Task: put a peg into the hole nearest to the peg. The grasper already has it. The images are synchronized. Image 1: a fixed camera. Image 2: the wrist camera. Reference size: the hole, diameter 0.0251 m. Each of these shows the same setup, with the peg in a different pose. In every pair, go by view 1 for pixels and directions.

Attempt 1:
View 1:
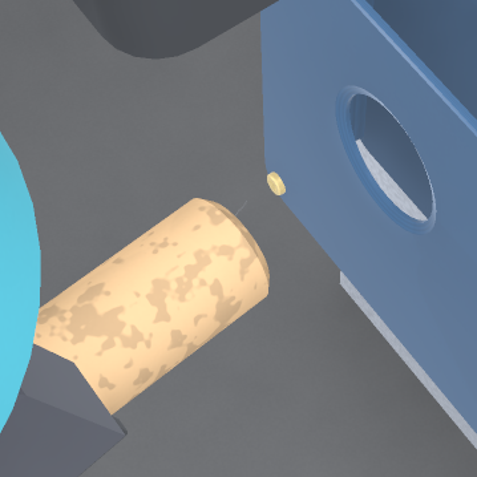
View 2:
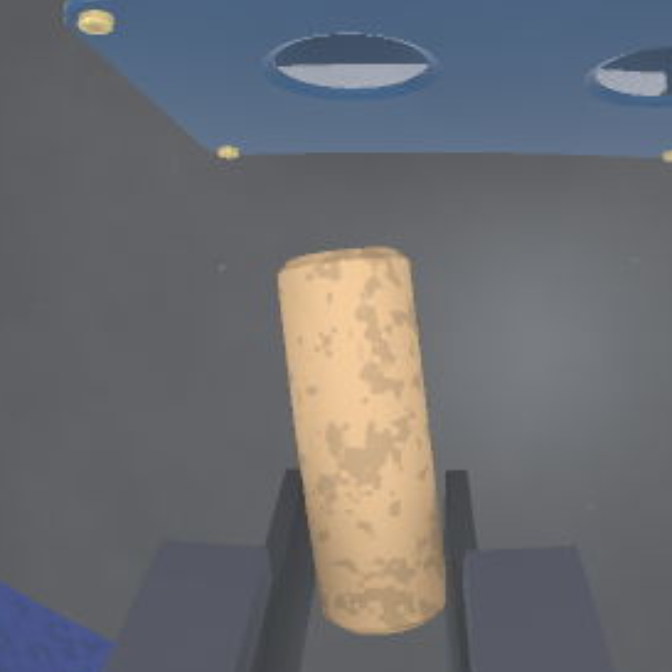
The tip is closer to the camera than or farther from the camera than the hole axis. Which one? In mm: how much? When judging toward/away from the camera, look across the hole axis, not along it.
Farther, 0.4 mm

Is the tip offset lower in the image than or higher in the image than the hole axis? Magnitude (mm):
Higher, 0.7 mm

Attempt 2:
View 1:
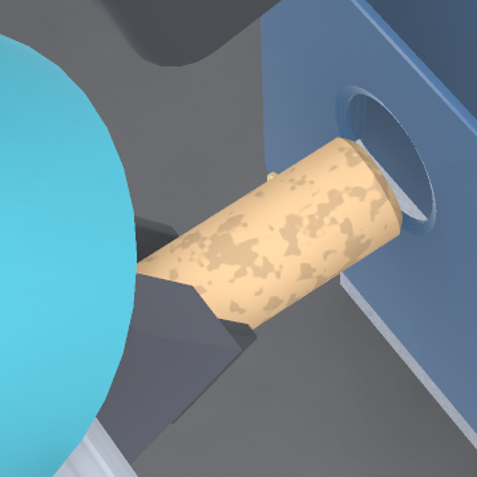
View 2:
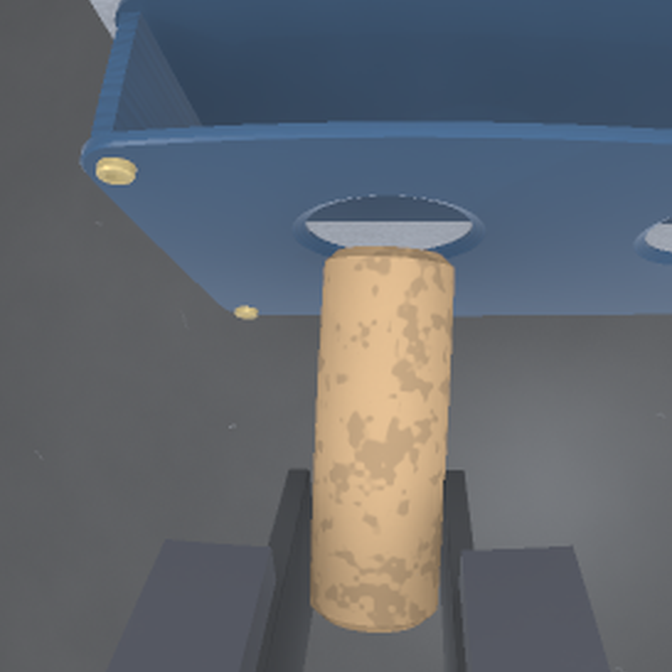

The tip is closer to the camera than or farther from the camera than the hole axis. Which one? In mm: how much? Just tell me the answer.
Farther, 4.1 mm

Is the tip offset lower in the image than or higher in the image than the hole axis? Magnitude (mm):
Lower, 2.2 mm

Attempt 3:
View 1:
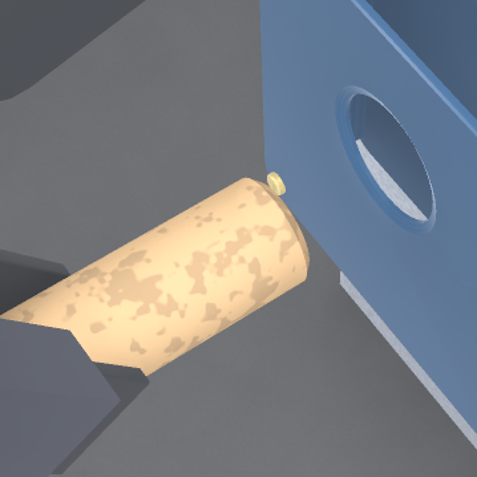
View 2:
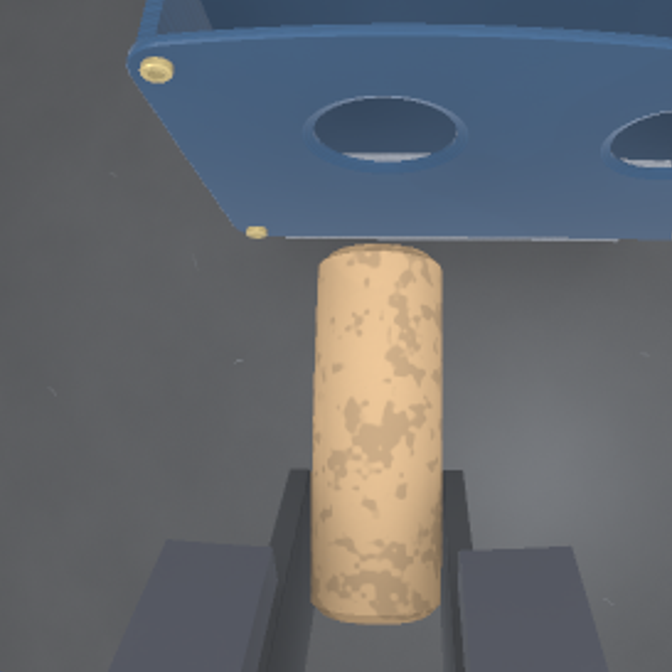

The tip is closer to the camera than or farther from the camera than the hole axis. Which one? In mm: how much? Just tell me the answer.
Farther, 2.1 mm

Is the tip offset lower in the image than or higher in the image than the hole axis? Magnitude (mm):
Lower, 0.5 mm
